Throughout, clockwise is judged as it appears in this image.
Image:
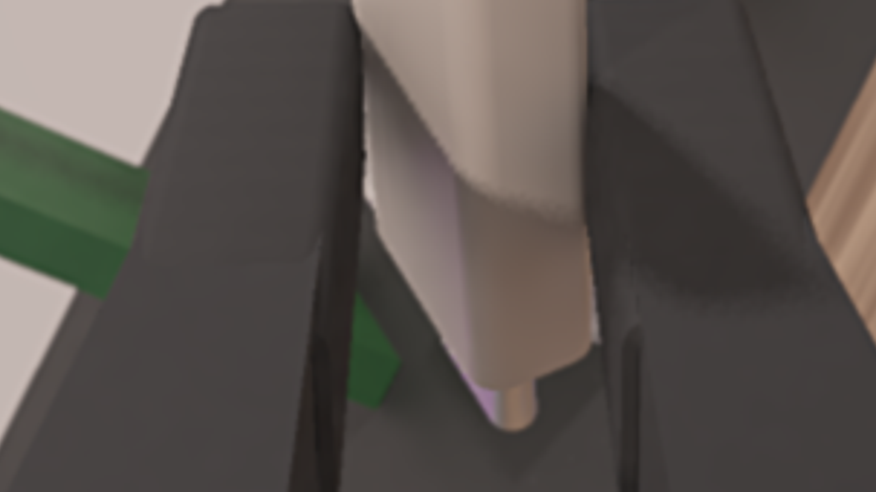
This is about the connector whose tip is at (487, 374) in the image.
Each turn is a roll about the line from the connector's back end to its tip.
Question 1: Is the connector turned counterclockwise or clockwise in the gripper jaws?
counterclockwise
